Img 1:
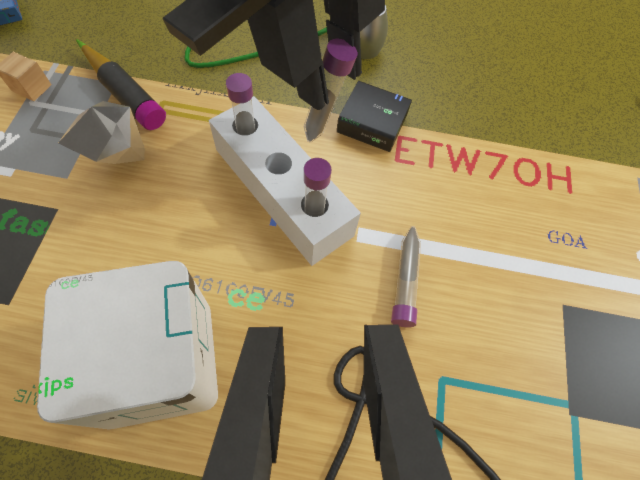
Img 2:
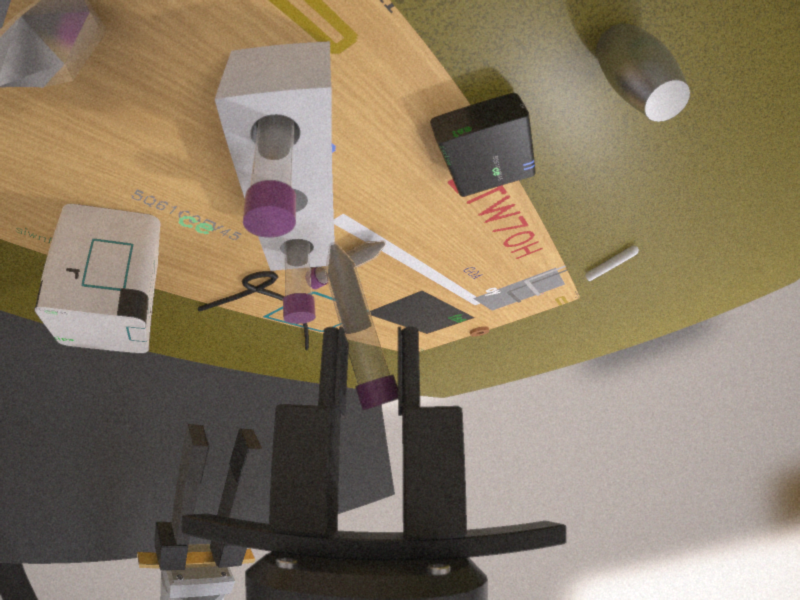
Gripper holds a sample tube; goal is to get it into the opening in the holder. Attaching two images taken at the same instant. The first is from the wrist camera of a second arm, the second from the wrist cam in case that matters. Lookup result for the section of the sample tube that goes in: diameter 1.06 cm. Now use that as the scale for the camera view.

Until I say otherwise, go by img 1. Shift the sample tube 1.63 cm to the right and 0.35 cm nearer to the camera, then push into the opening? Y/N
No. That move goes the wrong way. Swing the sample tube's back end 12° to the left, pivoting on its leading end. Move the sample tube 1.63 cm to the left and 0.35 cm nearer to the camera. Then push it straight in.
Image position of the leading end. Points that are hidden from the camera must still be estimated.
(309, 140)
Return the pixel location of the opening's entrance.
(278, 163)
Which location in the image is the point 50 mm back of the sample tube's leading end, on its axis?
(337, 62)
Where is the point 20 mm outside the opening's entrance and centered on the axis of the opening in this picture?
(277, 139)
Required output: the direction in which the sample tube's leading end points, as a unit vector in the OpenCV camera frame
[-0.26, 0.45, 0.86]
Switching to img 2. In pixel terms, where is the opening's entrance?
(287, 201)
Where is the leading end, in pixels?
(333, 243)
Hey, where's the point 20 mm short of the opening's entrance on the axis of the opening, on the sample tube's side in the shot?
(287, 249)
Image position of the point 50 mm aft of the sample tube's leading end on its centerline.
(375, 384)
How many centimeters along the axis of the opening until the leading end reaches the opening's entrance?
1.49 cm
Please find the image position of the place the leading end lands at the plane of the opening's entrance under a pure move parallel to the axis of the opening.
(330, 209)
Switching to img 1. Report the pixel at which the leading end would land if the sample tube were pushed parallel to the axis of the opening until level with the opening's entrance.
(308, 158)
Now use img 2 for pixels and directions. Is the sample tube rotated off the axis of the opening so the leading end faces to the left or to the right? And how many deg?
left, 11°
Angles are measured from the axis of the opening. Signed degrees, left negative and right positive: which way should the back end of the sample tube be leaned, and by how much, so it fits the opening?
-11°
